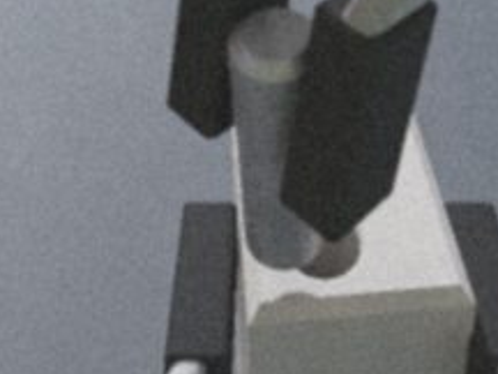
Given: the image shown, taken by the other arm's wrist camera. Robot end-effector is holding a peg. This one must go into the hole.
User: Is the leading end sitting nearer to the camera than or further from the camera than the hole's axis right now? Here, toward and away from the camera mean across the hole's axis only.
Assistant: Nearer
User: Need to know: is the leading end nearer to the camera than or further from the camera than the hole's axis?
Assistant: Nearer
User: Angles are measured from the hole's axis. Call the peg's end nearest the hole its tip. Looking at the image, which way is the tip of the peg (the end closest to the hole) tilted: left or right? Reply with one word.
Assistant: right
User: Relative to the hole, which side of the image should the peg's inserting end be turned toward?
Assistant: Left
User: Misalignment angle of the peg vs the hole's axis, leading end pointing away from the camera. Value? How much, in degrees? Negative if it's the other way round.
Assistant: 9
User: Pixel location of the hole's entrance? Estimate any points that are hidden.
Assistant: (322, 242)
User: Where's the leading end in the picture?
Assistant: (284, 237)
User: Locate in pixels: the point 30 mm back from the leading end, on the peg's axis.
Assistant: (277, 87)
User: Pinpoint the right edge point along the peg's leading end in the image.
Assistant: (312, 238)
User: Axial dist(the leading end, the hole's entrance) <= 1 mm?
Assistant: No
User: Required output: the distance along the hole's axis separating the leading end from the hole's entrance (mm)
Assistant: 4.5 mm
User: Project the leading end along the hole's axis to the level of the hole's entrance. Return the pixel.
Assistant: (283, 262)
